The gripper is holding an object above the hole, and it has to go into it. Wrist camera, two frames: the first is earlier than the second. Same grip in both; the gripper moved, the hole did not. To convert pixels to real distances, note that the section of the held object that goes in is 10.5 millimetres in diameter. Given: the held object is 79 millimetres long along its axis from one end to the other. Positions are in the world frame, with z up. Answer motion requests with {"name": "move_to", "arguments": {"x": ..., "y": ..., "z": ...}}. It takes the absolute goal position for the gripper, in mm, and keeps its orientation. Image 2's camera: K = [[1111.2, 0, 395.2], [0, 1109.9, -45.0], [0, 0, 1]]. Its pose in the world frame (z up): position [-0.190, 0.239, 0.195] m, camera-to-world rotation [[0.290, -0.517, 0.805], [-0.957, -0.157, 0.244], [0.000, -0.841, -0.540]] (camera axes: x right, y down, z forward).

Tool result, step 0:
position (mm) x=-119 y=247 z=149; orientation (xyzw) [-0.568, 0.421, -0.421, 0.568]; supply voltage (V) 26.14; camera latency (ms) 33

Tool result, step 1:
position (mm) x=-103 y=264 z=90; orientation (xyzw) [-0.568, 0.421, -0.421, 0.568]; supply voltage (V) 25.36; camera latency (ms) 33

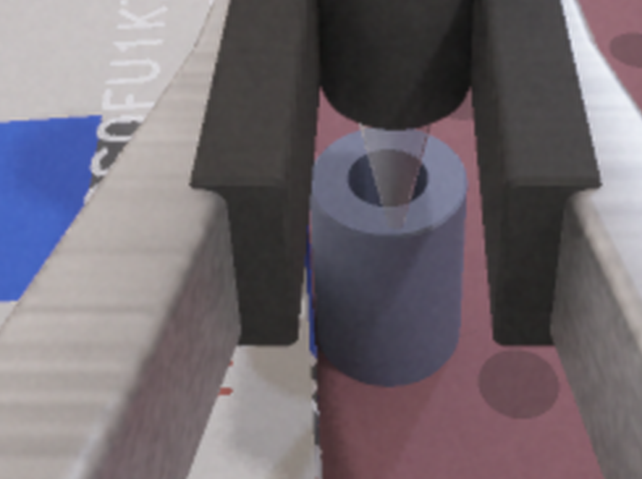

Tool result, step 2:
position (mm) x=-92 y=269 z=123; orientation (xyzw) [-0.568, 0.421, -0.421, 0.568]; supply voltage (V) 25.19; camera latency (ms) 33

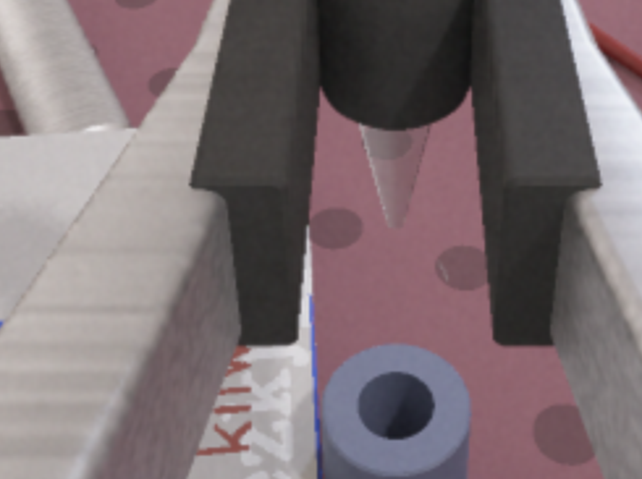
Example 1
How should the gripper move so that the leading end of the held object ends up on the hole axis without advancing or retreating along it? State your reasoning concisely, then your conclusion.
Now at x=-92 y=269 z=123
Move by x=-1 y=0 z=0
x: -92 - 1 = -93
y: 269 + 0 = 269
z: 123 + 0 = 123
So: {"name": "move_to", "arguments": {"x": -93, "y": 269, "z": 123}}
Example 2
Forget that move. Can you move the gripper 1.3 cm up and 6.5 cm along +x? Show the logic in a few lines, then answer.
Now at x=-92 y=269 z=123
Move by x=65 y=0 z=13
x: -92 + 65 = -27
y: 269 + 0 = 269
z: 123 + 13 = 136
So: {"name": "move_to", "arguments": {"x": -27, "y": 269, "z": 136}}
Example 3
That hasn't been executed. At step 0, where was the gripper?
x=-119 y=247 z=149
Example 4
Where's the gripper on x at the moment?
-92
